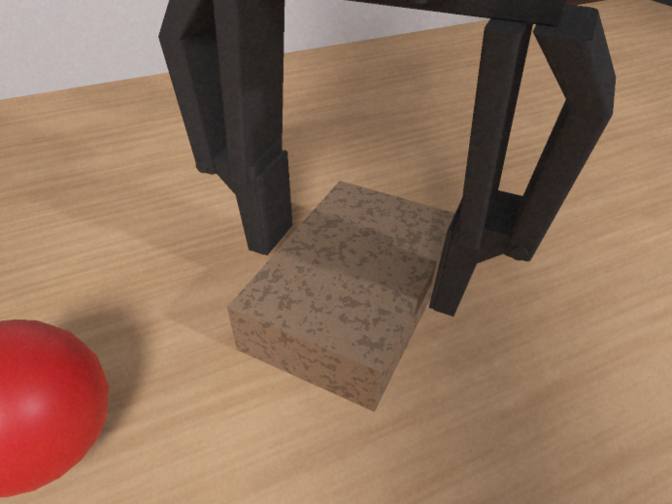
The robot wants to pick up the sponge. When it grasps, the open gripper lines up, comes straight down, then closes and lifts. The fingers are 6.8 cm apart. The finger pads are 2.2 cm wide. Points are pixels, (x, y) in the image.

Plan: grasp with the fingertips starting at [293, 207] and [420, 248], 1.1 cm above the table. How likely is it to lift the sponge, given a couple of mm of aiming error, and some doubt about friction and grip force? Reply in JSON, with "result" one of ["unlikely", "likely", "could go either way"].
{"result": "unlikely"}
